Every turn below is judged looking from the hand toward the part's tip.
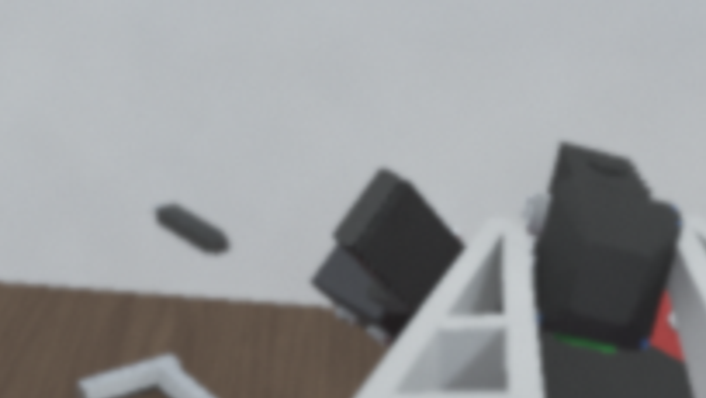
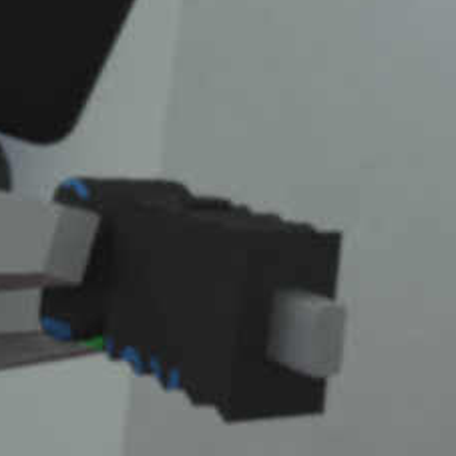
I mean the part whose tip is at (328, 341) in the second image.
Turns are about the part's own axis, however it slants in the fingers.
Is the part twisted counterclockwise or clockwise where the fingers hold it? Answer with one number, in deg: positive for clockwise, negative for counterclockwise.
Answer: +15
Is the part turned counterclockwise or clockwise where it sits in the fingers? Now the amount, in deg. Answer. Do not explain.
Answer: Clockwise, 15 degrees
